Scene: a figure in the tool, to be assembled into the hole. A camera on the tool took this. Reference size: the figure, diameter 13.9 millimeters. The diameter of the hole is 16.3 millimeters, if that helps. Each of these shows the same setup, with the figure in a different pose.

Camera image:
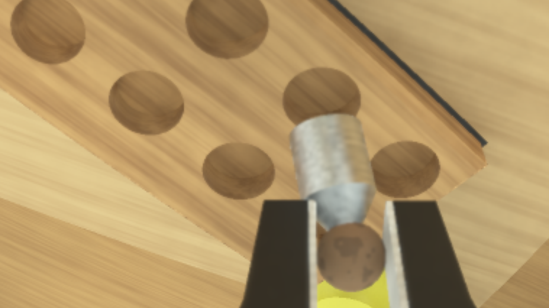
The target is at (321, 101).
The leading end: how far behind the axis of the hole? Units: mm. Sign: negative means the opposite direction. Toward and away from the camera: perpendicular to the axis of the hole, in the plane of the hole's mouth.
-3
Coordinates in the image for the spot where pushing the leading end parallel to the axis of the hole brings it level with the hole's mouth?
(323, 87)

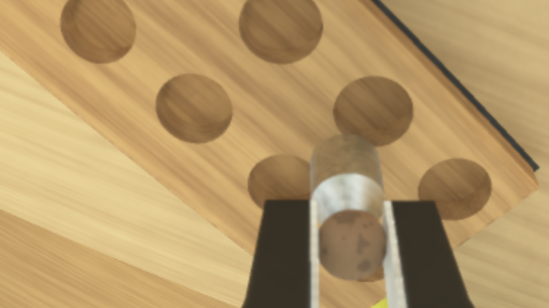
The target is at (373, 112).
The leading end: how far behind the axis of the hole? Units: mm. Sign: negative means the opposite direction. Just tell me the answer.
7
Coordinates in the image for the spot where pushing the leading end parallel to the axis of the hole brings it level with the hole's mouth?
(345, 143)

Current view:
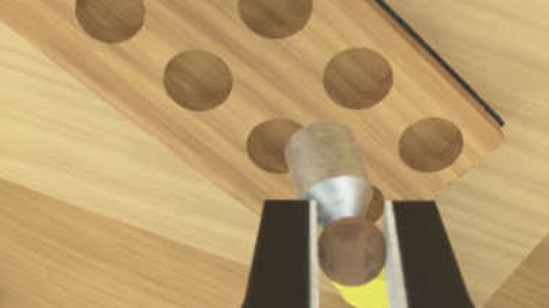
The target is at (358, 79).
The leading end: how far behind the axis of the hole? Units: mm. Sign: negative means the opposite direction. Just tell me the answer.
-2
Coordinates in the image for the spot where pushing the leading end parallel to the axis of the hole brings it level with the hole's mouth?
(316, 73)

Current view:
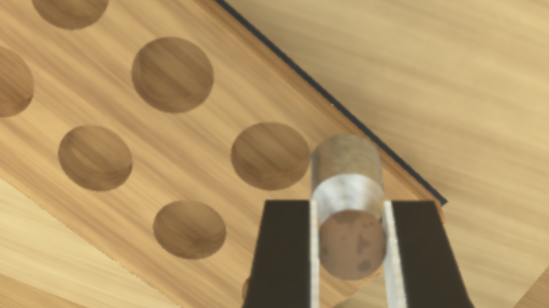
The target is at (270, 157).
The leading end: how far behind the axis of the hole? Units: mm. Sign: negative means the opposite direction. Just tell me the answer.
-1
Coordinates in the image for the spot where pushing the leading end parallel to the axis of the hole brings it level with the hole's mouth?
(344, 153)

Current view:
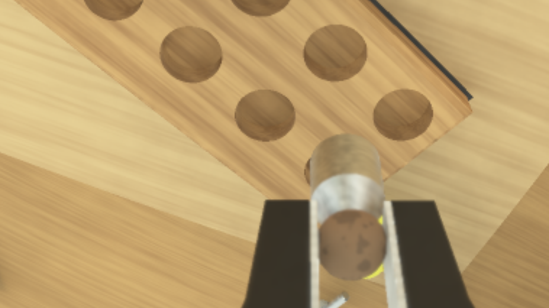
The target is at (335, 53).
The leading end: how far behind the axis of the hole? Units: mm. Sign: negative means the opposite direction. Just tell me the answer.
1
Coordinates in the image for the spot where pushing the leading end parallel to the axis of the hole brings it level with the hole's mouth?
(336, 56)

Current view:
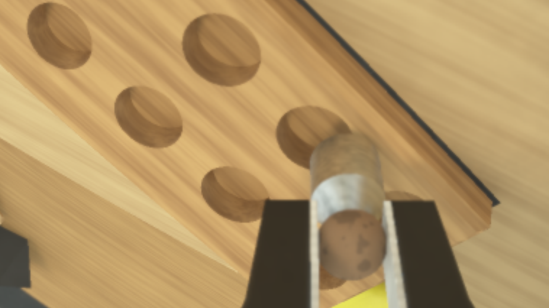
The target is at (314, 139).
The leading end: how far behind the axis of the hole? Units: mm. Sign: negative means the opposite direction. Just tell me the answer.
0
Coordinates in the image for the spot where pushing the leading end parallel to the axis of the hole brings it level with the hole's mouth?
(347, 153)
